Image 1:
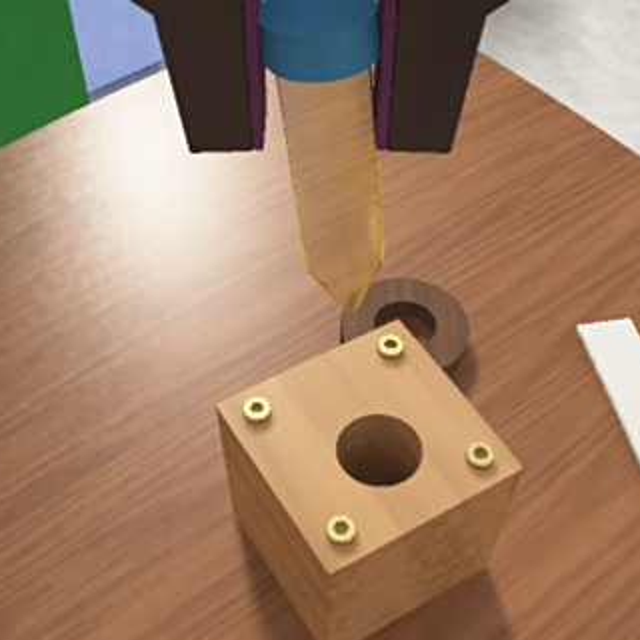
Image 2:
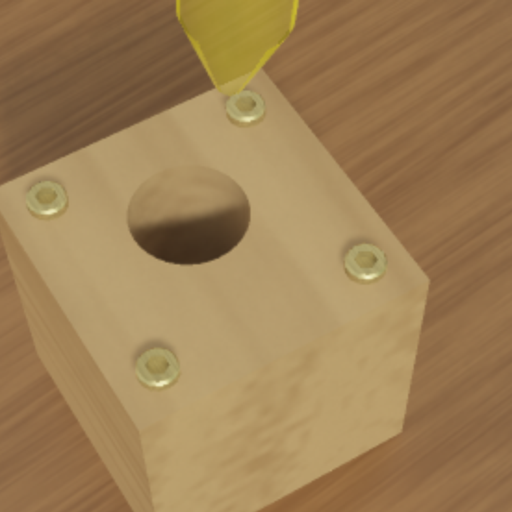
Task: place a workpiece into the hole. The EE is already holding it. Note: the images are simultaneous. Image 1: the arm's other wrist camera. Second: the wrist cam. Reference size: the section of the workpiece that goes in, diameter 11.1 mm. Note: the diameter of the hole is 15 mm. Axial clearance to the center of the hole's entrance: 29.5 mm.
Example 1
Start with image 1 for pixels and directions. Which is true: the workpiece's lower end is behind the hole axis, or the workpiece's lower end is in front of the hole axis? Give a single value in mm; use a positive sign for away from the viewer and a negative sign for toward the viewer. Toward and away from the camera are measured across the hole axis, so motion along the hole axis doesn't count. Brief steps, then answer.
Image 1: lower end at [349, 304], hole at [379, 449]
Image 2: lower end at [229, 84], hole at [188, 214]
Let g be the gap along the axis, d the offset away from image 1's camera, and s the offset to the right in image 1
s ≈ -6.4 mm
In image 1 it looks 21.0 mm out along the axis: 0.55 g + 0.83 d + 0.03 s = 21.0
In image 2 it looks 12.3 mm out along the axis: 0.61 g - 0.78 d + 0.15 s = 12.3
Solving: g = 29.4 mm, d = 6.0 mm
=> 6.0
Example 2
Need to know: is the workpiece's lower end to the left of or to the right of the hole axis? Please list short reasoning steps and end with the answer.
Lower end at [349, 304], hole at [379, 449]
Gap along the axis ≈ 29.5 mm
Pushed straight in, it lands at [344, 418]
Its miss has a component of 36.9 px to the left
Scale that way ≈ 5.79 px/mm
Offset = 36.9 / 5.79 = 6.4 mm
=> left
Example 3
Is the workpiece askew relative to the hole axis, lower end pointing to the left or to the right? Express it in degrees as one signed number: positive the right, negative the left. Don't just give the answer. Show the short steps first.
Lower end at [349, 304]
30 mm back along its center line: [332, 144]
If it were straight, that would be at [354, 144]
The difference has a component of 22.8 px to the left
At about 8.12 px/mm, that's 22.8 / 8.12 = 2.8 mm
Its tail end leans asin(2.8 / 30) = 5° that way, so its lower end points to the right
=> 5
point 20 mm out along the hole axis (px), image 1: [386, 377]
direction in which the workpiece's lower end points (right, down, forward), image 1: [0.09, 0.46, 0.88]
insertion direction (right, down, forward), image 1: [0.00, 0.46, 0.89]
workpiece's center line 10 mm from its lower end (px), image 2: [236, 9]
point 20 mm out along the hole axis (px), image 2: [178, 100]
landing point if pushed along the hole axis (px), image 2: [236, 258]
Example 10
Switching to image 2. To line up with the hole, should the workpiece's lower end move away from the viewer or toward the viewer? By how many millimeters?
away, 6.9 mm
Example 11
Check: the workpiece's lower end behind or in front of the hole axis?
in front
